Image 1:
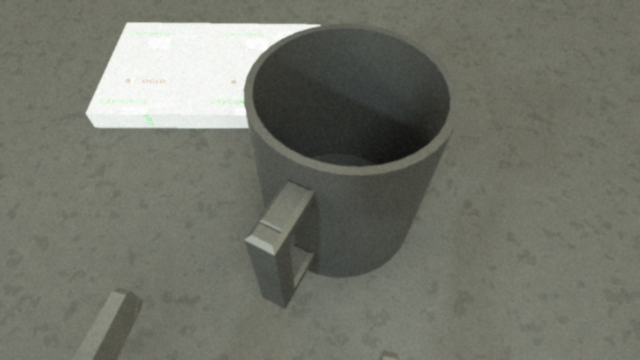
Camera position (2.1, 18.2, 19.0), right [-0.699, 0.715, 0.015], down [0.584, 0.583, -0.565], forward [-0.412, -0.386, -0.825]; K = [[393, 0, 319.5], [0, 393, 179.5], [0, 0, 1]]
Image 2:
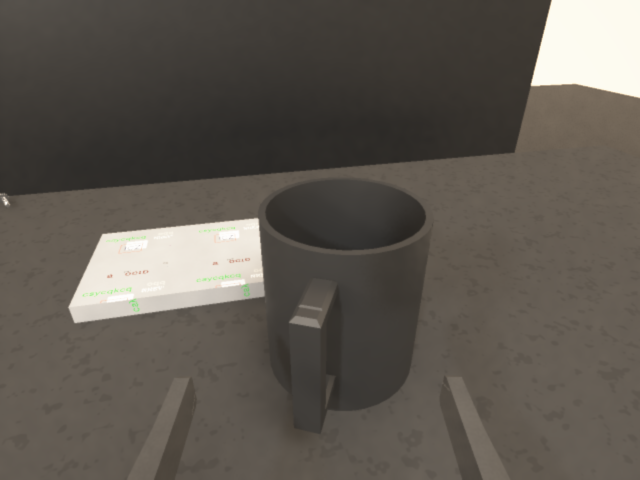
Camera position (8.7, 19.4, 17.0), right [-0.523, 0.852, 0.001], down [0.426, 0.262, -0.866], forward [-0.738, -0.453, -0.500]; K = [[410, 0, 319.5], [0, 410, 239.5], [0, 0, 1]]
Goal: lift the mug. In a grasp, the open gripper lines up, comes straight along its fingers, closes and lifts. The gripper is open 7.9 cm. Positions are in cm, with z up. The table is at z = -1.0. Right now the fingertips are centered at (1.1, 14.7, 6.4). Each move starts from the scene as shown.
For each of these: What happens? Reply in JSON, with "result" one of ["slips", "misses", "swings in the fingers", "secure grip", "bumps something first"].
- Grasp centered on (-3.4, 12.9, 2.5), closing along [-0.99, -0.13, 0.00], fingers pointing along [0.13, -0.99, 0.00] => {"result": "bumps something first"}
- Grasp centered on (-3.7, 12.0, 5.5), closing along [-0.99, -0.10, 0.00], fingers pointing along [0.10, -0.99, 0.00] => {"result": "bumps something first"}
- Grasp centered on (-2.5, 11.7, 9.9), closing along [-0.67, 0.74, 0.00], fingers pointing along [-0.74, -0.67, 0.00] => {"result": "misses"}
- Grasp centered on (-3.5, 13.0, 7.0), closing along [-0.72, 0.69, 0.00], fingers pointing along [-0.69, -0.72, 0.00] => {"result": "secure grip"}
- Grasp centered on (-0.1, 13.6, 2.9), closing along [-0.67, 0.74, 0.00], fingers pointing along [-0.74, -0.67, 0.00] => {"result": "misses"}
